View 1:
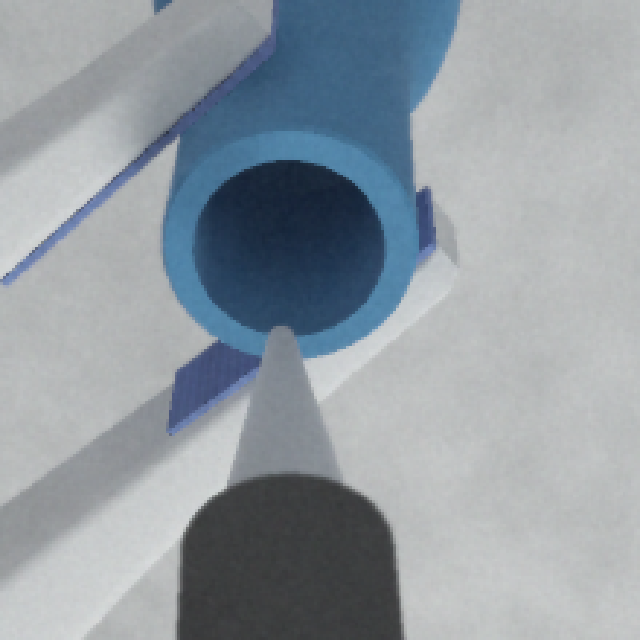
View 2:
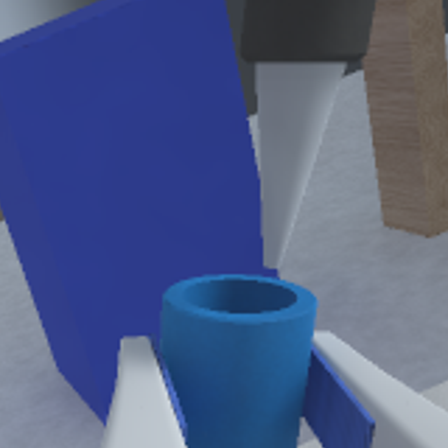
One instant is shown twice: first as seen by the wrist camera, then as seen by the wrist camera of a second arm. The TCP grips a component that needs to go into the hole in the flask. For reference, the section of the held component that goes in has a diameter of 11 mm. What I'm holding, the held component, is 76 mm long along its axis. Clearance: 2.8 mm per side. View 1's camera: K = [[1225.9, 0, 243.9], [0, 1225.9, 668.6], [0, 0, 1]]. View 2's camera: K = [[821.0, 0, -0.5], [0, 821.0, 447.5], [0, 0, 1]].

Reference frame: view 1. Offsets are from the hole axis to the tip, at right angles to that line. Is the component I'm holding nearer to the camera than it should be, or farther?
It's farther than it should be.
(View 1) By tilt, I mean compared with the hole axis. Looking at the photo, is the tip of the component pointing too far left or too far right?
It's pointing too far left.
